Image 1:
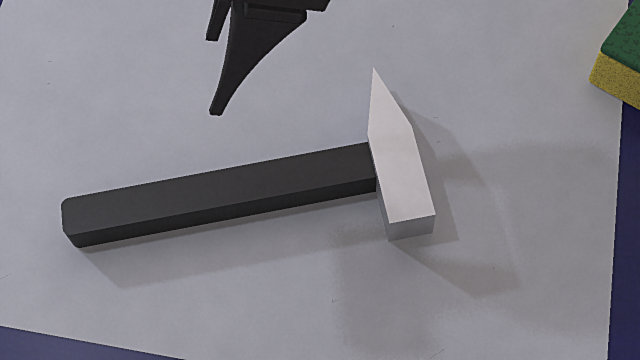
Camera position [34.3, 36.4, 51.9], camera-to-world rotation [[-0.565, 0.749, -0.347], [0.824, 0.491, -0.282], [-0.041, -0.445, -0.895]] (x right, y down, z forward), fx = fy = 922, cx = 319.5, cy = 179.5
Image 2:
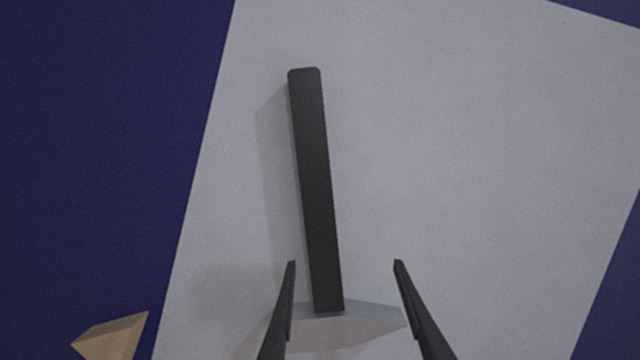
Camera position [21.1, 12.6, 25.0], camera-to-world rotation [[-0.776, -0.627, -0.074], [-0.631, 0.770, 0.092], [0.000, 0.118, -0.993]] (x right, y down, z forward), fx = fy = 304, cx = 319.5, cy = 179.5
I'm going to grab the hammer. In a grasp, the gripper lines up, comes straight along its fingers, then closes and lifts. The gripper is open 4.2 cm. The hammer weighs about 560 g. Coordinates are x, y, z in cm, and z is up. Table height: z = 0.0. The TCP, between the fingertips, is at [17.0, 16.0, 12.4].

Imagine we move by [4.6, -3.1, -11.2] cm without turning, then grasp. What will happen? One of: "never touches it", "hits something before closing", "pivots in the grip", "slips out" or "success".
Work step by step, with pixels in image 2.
Open fingertips: [286, 142] and [340, 141]
Their height above the table: 1.2 cm
Way in: clear.
The fingers overlap it by 1.0 cm from their tips.
Width at the pads: 2.5 cm
Once gripped, the pads press on it about 5° from head-on.
Weight: about 560 g
Center of mass: [325, 310]
That's more twist than the pads can resist.
Answer: pivots in the grip

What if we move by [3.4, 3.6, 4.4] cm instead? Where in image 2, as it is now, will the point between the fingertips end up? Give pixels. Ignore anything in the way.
[189, 345]

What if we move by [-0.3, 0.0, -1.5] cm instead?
[346, 255]
